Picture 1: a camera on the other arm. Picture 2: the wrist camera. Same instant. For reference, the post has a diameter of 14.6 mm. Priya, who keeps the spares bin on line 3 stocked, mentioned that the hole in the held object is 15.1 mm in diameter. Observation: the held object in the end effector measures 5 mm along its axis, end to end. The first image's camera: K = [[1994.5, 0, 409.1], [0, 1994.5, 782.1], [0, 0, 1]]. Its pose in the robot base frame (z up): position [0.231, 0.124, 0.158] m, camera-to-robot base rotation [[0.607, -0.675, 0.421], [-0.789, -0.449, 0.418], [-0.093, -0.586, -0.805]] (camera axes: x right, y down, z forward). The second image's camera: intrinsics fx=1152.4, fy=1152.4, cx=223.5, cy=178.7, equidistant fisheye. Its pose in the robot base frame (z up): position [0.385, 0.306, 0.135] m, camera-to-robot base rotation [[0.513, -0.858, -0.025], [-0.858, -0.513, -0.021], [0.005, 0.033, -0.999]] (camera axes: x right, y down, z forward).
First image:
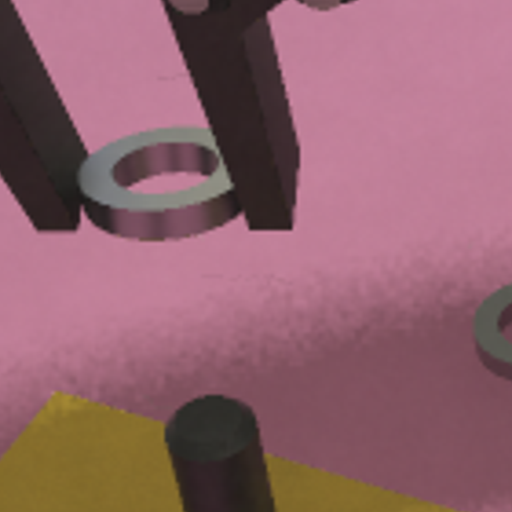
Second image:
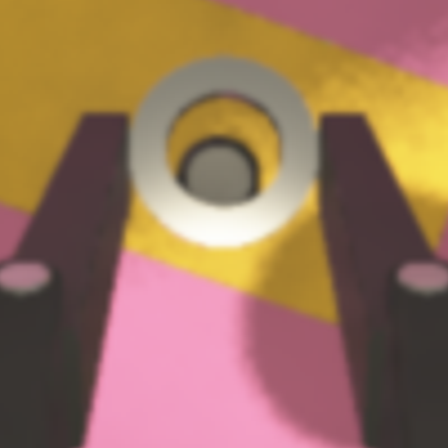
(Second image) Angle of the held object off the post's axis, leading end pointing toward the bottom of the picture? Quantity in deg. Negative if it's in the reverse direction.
10.0

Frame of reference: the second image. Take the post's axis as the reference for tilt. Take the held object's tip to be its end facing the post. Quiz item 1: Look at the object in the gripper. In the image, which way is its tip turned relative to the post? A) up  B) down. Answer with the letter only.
B

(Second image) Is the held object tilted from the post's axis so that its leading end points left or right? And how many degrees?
0.1 deg left

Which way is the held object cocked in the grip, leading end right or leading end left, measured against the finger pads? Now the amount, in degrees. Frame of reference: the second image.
Can't tell exactly from this view: probably between 25.0 deg left and 5.0 deg right. I'd look again from closer, or from another side.

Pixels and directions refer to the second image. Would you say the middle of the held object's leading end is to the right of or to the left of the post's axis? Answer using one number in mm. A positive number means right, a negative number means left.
1

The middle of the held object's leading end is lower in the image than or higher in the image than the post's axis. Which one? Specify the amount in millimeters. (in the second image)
4 mm higher

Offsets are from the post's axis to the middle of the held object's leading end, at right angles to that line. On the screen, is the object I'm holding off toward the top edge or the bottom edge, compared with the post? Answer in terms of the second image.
top
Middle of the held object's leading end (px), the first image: [170, 198]
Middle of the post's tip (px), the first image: [208, 418]
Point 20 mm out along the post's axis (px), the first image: [184, 318]
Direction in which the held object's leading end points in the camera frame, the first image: [0.07, 0.72, 0.69]
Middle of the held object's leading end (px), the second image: [223, 155]
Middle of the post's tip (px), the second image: [219, 179]
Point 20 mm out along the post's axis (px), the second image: [219, 183]
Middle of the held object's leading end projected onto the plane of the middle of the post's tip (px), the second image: [222, 152]
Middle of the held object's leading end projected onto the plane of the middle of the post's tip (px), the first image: [216, 398]
